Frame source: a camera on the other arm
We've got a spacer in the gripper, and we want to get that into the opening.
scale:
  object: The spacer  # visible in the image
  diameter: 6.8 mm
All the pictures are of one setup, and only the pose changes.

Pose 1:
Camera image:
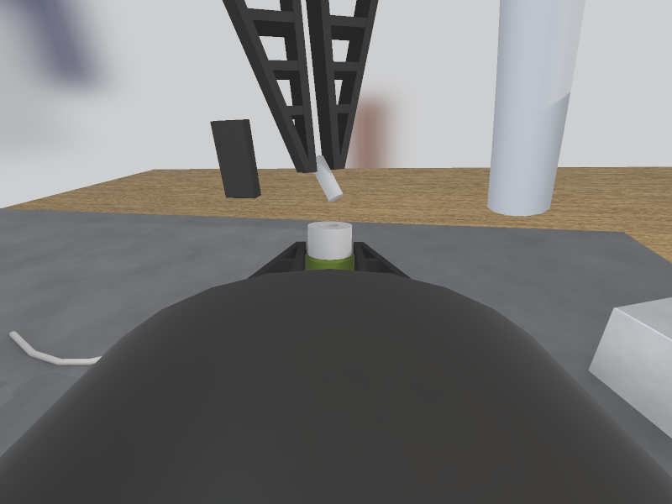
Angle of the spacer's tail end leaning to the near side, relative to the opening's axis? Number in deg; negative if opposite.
-17.1
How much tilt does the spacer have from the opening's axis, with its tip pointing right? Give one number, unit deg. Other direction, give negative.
+27.8
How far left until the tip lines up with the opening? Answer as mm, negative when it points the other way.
+3
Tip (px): [336, 198]
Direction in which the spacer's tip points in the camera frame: [0.46, 0.89, -0.02]
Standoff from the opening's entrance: 13 mm

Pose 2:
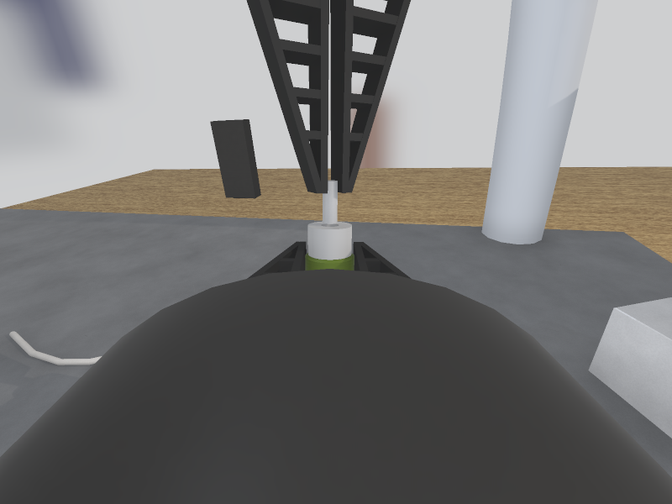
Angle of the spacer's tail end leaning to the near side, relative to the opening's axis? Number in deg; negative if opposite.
0.0
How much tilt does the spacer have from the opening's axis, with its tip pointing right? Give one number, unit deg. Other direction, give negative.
0.0
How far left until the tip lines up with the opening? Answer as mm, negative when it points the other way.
0
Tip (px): [329, 222]
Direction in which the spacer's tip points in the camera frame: [-0.01, 0.96, 0.27]
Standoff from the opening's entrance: 1 mm

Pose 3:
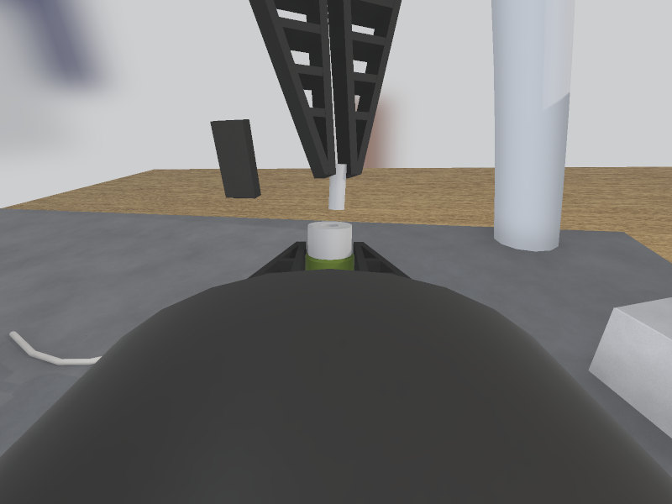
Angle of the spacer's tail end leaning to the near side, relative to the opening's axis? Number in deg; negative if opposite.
+0.7
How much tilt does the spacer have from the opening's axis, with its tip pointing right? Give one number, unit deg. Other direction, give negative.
-2.4
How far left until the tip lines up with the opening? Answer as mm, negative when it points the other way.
+3
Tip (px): [336, 208]
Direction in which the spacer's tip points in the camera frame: [-0.05, 0.96, 0.28]
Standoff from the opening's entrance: 8 mm

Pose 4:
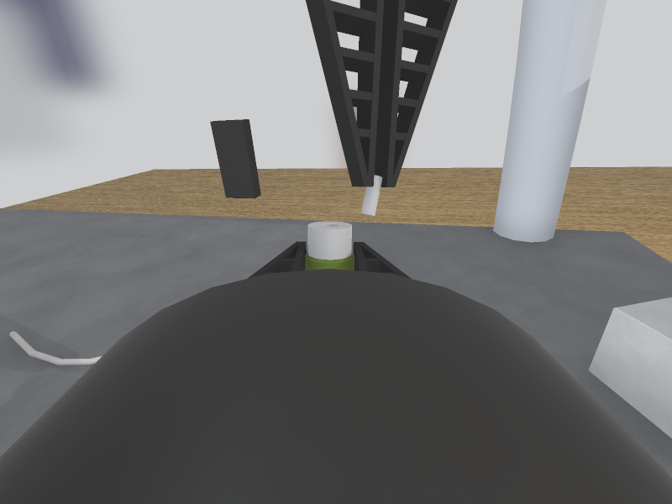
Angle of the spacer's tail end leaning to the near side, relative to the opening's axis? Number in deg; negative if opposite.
-11.5
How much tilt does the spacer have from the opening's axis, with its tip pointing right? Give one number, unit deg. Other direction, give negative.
-10.1
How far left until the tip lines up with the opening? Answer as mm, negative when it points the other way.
+18
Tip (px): [367, 214]
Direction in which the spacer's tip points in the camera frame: [-0.19, 0.98, 0.08]
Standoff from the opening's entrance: 3 mm

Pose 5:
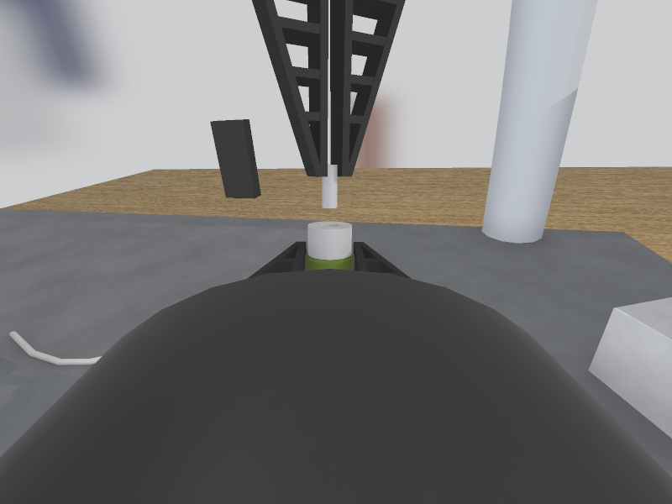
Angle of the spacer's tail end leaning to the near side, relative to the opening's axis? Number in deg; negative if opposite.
0.0
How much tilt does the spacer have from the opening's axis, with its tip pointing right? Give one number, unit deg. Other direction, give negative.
0.0
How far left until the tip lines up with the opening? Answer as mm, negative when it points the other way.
0
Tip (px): [329, 207]
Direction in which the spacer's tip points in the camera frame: [-0.01, 0.96, 0.27]
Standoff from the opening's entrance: 8 mm

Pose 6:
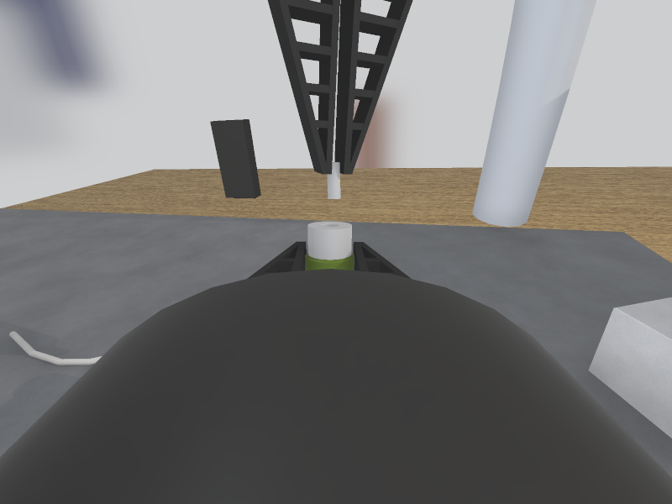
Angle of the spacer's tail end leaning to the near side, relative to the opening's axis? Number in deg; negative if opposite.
-5.5
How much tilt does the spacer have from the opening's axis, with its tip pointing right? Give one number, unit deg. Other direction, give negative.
+2.3
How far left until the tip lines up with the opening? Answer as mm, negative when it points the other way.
+2
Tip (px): [334, 199]
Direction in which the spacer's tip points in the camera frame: [0.03, 0.98, 0.18]
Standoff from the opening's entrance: 9 mm

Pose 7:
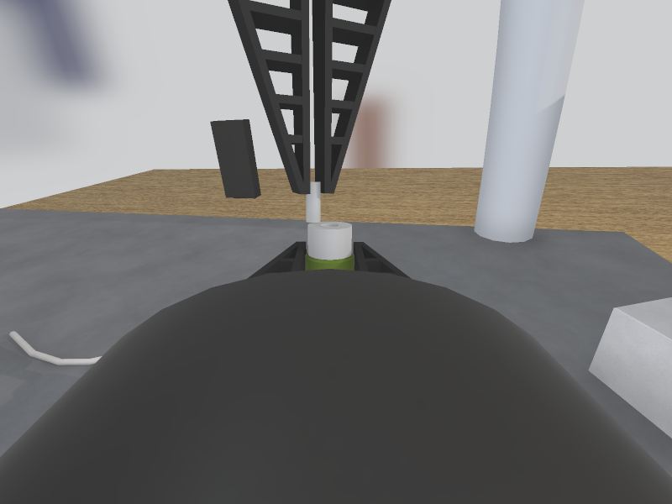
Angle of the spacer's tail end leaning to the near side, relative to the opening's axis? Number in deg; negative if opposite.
-3.1
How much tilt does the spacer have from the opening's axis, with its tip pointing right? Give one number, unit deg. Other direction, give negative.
-0.6
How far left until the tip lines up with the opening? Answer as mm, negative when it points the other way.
-8
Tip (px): [313, 221]
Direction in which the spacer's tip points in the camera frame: [-0.02, 0.98, 0.22]
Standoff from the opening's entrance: 0 mm

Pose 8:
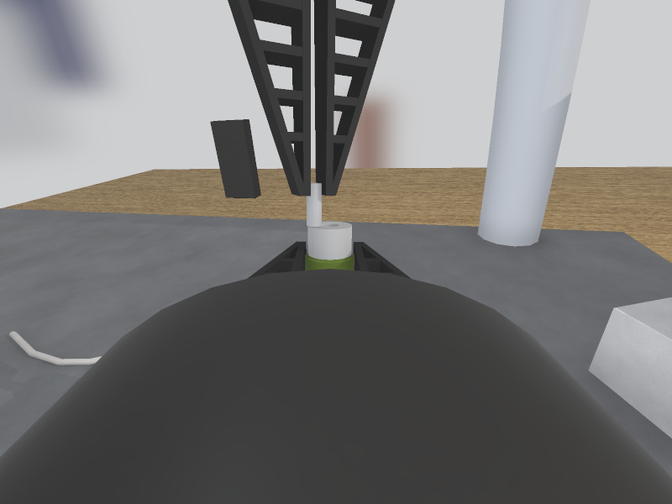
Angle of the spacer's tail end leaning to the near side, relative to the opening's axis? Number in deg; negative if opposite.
-1.2
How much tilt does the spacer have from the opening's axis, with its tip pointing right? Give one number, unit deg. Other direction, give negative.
-0.3
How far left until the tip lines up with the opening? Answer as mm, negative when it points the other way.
-7
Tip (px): [314, 225]
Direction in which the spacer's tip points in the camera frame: [-0.01, 0.97, 0.25]
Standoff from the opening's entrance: 0 mm
